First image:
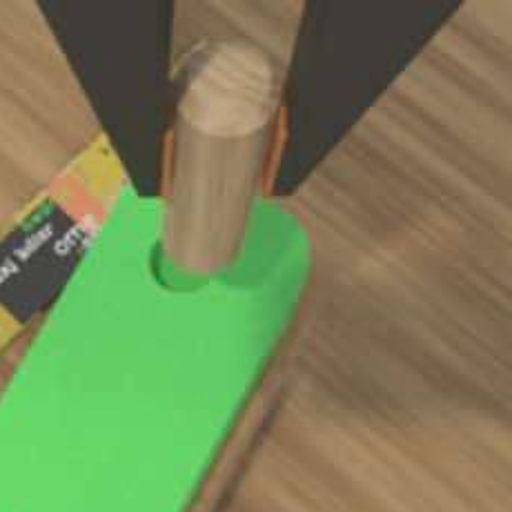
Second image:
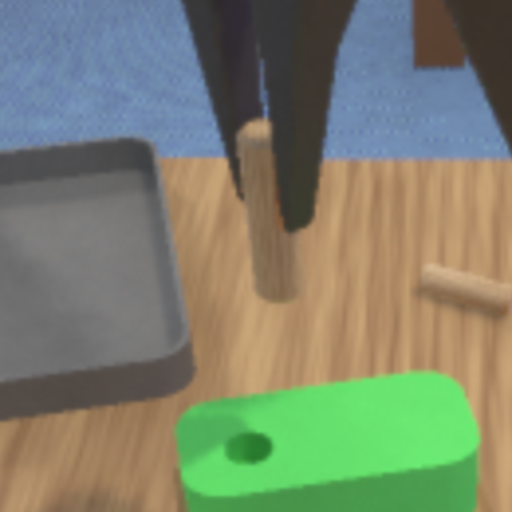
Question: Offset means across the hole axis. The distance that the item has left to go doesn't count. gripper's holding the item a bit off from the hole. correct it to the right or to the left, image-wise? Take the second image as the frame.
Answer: to the left
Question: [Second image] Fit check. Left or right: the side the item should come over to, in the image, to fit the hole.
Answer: Left
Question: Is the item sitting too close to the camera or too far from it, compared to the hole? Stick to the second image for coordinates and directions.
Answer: Too far
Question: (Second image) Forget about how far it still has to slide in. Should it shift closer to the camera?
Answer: Yes
